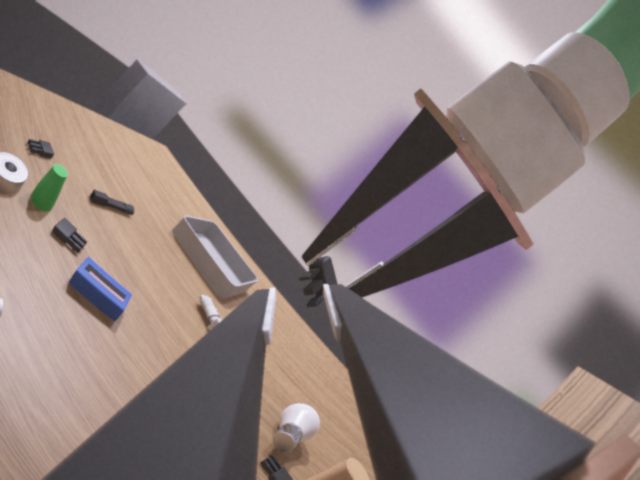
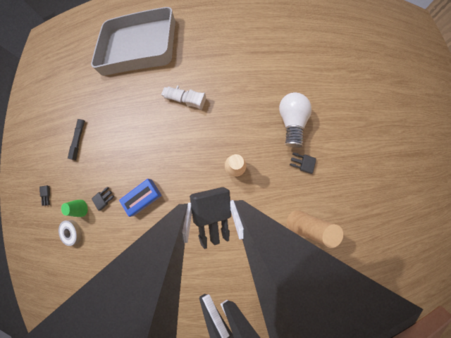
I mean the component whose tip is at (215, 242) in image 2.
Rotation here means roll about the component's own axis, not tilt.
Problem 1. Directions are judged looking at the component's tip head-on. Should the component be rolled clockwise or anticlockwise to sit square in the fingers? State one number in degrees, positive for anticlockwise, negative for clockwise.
24

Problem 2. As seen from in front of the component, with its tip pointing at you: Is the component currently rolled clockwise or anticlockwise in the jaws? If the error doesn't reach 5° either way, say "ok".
clockwise

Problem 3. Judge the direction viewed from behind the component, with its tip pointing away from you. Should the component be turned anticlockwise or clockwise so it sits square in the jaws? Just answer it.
clockwise

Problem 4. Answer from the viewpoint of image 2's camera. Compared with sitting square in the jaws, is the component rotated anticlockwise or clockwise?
anticlockwise
